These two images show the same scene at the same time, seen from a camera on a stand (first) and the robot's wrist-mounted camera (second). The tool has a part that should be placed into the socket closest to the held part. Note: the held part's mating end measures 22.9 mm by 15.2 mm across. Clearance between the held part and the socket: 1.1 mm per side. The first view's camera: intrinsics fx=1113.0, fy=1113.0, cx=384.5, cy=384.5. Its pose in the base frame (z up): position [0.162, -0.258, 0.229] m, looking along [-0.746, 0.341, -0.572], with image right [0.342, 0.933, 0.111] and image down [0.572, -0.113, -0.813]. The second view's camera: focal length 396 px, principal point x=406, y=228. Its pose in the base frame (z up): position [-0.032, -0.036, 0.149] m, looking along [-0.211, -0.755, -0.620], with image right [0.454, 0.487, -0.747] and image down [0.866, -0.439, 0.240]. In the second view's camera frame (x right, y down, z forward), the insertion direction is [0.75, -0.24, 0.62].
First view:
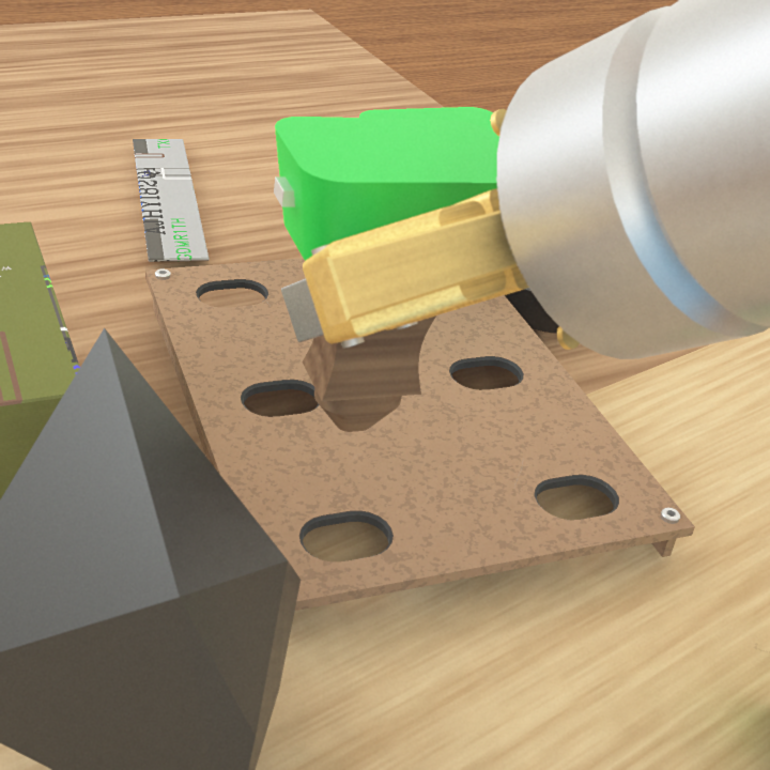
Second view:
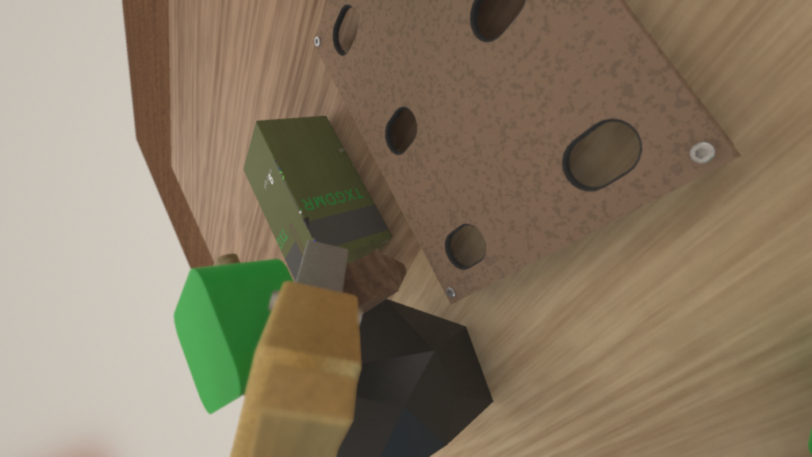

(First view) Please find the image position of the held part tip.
x=353, y=424
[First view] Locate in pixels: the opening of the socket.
x=346, y=535
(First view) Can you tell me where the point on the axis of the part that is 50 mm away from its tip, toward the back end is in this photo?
x=383, y=255
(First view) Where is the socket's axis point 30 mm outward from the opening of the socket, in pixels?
x=356, y=452
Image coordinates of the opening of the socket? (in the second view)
x=464, y=247
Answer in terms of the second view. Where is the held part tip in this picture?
x=399, y=270
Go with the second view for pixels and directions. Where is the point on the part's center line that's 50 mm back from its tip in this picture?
x=288, y=314
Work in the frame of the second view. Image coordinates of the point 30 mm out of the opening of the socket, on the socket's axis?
x=417, y=266
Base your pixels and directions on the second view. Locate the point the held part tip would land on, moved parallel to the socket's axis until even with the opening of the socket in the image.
x=460, y=245
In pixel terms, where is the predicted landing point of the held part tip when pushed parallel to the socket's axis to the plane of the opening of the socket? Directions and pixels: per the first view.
x=340, y=532
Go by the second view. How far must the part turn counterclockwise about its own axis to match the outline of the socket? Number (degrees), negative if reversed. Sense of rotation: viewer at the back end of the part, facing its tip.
+1
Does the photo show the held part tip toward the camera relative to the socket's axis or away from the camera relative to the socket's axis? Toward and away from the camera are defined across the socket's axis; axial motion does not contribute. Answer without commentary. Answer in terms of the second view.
away
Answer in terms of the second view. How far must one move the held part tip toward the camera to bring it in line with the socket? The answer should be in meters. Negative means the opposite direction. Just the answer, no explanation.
+0.0016
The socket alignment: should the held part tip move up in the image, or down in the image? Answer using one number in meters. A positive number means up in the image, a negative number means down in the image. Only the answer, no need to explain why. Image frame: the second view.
-0.0013
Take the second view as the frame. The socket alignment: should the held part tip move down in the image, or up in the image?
down
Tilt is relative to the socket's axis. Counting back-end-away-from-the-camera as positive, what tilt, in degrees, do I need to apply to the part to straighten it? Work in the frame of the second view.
3 degrees
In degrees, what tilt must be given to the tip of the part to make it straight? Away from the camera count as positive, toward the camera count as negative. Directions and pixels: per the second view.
-3°
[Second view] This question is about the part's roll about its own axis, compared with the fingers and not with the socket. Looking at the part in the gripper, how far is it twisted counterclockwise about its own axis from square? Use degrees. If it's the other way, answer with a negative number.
-22
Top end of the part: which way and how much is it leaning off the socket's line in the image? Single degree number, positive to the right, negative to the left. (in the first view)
3°
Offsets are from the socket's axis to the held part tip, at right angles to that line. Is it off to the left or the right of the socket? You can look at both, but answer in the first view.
left
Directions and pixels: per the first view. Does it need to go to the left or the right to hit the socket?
right
